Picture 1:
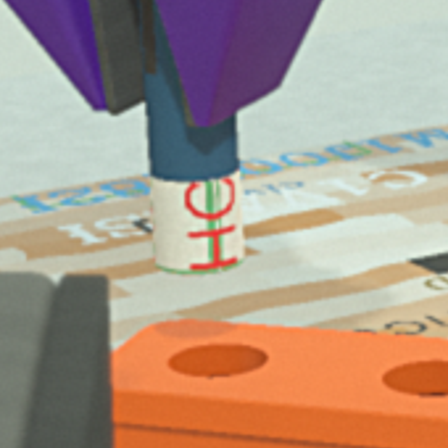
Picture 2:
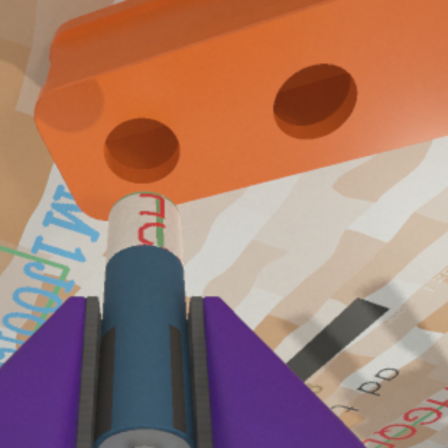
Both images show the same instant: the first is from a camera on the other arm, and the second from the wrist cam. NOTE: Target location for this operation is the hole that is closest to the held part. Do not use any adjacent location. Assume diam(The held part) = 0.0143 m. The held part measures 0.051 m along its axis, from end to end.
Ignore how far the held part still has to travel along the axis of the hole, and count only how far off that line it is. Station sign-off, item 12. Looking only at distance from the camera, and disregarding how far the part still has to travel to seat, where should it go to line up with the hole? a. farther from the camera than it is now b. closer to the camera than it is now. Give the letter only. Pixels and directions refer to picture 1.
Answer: a
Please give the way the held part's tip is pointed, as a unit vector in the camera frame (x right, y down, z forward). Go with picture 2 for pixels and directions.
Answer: [0.00, -0.73, 0.68]
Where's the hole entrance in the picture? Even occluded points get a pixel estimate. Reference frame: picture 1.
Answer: (217, 360)
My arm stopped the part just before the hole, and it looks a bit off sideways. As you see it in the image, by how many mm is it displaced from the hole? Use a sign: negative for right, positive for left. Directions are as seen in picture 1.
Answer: +2.1 mm
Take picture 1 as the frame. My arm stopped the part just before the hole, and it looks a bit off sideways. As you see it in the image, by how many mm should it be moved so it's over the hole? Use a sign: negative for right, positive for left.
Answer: -2.1 mm
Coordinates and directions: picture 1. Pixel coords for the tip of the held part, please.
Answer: (199, 263)
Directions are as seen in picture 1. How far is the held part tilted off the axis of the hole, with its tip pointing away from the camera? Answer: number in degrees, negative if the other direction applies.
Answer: 0
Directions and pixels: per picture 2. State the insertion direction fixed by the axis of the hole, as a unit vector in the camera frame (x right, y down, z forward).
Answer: [0.00, -0.73, 0.68]
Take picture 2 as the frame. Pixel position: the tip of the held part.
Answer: (144, 219)
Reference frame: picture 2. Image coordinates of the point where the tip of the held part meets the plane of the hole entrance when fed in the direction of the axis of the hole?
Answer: (144, 167)
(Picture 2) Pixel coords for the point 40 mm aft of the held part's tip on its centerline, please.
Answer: (144, 391)
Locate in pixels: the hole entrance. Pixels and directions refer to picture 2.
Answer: (141, 152)
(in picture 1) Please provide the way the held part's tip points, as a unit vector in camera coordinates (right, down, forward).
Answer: [0.05, 0.97, 0.23]
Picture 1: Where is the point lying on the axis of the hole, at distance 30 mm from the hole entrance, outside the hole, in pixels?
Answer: (208, 181)
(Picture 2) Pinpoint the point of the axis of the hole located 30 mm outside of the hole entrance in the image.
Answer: (141, 247)
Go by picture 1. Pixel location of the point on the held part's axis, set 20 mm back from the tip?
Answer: (192, 141)
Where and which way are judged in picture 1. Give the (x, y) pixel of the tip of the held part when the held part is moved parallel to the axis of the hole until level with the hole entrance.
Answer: (205, 367)
